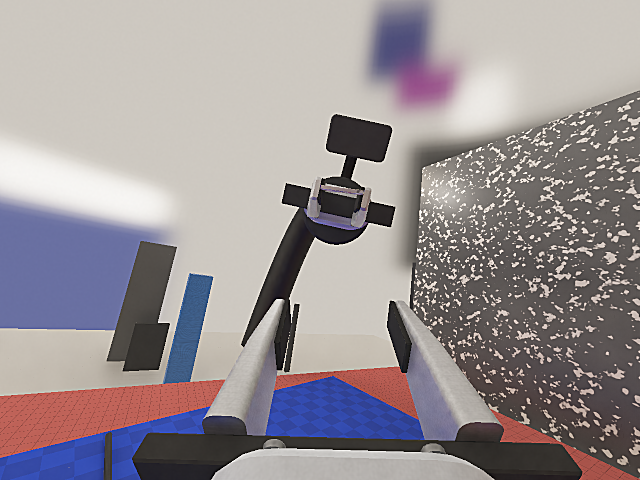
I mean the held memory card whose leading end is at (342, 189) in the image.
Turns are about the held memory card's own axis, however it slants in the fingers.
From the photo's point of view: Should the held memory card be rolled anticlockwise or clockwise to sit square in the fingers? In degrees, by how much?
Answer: Clockwise, 5 deg
